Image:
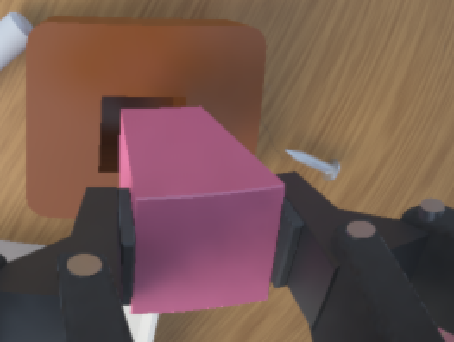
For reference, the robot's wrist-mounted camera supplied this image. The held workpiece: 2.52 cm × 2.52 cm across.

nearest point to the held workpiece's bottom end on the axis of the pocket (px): (146, 150)
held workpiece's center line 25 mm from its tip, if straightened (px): (172, 181)
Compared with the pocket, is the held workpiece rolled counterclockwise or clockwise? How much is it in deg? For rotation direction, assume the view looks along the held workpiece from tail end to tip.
2° counterclockwise
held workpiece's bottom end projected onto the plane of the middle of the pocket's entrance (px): (155, 132)
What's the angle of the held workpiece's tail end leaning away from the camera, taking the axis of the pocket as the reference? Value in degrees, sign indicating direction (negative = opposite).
-5
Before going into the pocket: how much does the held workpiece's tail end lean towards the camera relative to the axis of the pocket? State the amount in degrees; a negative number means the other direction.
5
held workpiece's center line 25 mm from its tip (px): (172, 174)
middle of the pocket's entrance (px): (142, 136)
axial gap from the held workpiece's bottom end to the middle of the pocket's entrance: 13.0 mm
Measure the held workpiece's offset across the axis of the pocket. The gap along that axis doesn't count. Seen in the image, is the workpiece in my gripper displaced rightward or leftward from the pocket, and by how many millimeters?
Rightward, 4.7 mm
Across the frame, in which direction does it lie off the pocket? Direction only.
right
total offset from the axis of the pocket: 4.7 mm
